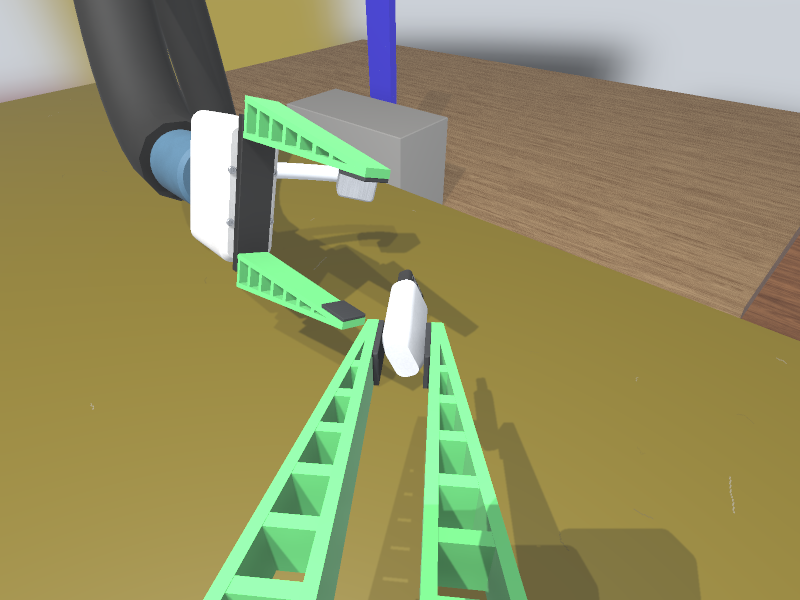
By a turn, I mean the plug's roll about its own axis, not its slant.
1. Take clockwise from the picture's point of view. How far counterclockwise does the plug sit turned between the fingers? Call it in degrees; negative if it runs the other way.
24
